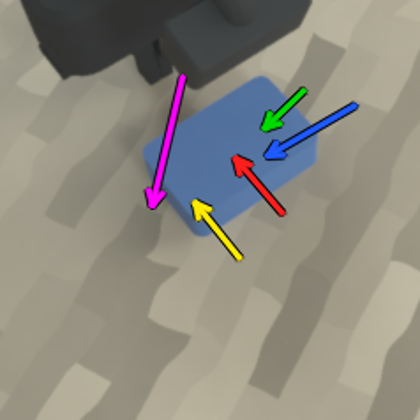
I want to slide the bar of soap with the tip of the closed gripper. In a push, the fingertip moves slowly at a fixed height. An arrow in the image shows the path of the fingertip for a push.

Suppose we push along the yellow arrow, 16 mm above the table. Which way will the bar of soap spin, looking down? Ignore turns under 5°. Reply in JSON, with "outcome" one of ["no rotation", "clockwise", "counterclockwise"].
{"outcome": "clockwise"}
